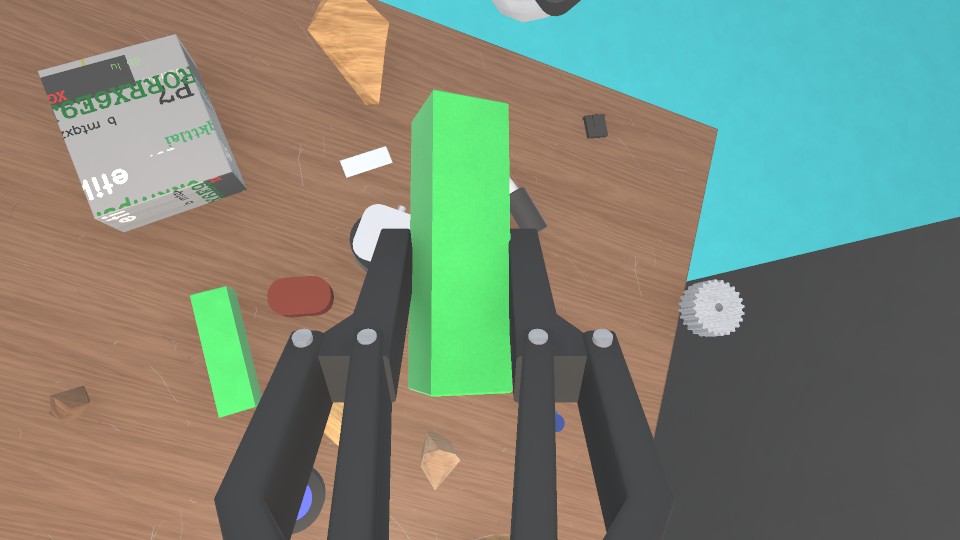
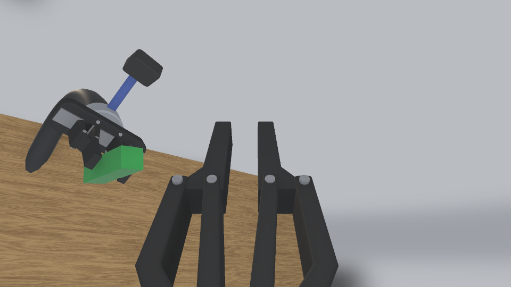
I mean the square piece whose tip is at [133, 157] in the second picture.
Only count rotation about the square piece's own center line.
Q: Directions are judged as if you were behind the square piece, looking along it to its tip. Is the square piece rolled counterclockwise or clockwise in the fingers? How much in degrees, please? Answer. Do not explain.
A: 22 degrees clockwise
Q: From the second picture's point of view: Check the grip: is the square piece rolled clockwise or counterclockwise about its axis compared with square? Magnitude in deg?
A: 22 degrees counterclockwise
